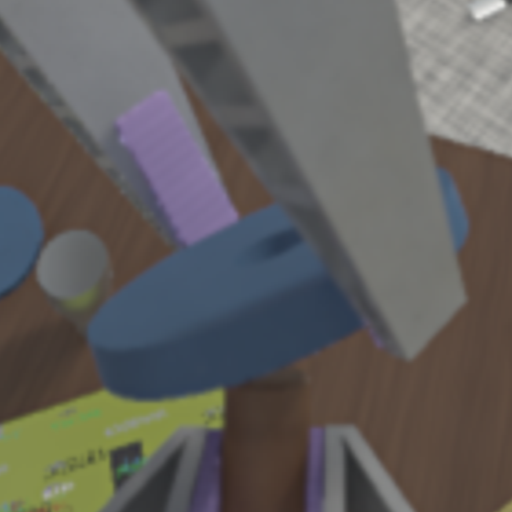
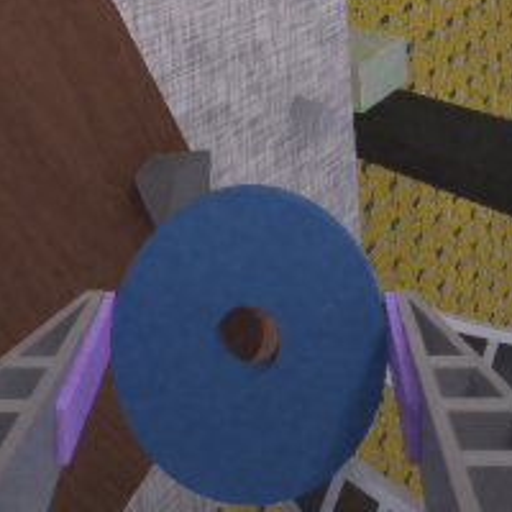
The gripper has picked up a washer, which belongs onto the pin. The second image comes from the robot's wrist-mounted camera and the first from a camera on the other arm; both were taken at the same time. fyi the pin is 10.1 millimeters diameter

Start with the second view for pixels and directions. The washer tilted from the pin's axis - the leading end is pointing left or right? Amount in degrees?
2.1° right
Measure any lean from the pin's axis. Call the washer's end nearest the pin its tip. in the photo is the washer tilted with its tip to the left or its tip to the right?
right
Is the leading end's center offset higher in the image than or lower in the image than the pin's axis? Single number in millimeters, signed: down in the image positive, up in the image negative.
-1
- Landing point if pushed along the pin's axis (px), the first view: [287, 379]
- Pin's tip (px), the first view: [268, 373]
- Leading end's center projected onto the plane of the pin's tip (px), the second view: [255, 328]
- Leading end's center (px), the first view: [289, 291]
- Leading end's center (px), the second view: [251, 326]
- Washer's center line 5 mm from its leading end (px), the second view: [247, 340]
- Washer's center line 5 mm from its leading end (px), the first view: [274, 248]
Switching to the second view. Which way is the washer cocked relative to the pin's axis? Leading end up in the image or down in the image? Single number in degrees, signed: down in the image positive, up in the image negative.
-23.8
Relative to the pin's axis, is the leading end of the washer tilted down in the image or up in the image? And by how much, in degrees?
23.8° up
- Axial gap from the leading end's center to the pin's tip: 9 mm
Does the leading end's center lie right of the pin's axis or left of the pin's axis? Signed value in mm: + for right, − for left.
+4
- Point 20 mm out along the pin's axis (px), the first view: [274, 188]
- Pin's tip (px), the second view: [235, 332]
